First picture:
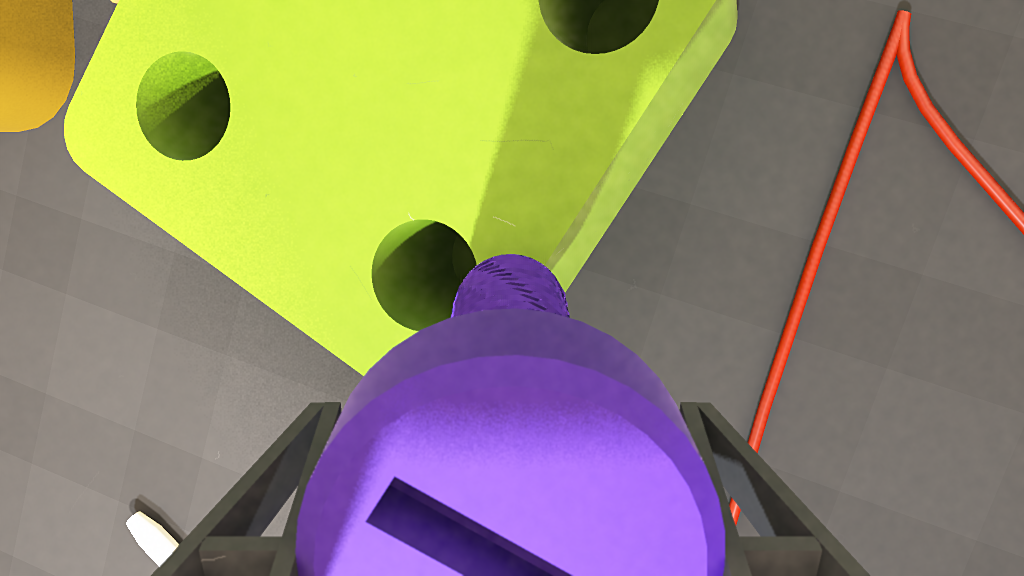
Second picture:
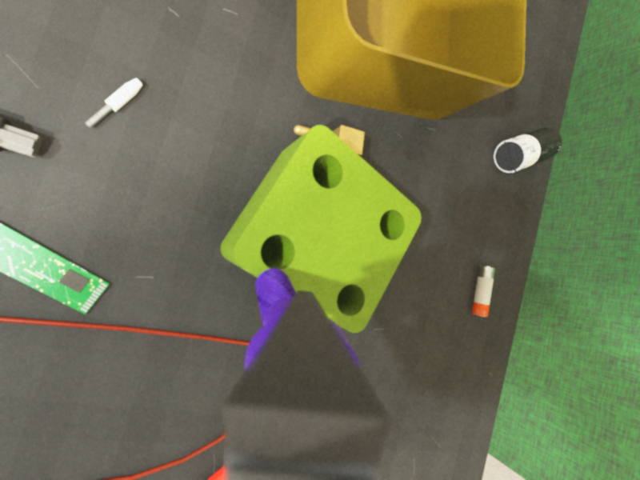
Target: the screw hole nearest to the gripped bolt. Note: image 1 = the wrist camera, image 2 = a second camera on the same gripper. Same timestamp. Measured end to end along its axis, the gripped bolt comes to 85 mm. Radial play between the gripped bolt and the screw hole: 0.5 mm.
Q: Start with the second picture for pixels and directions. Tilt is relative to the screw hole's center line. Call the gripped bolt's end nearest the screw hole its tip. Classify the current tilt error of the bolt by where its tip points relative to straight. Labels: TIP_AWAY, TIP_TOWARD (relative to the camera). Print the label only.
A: TIP_AWAY
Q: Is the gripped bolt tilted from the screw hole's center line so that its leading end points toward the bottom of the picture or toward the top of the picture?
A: Up
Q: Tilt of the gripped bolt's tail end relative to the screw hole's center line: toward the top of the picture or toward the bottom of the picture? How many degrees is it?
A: Down, 17°
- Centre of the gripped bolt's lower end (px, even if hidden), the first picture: (510, 306)
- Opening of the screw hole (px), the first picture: (424, 276)
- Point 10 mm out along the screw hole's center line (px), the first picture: (404, 281)
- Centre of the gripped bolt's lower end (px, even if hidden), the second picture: (272, 283)
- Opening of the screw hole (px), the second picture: (278, 252)
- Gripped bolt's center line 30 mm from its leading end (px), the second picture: (280, 308)
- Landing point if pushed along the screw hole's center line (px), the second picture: (270, 282)
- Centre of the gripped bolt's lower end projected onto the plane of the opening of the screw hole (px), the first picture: (516, 303)
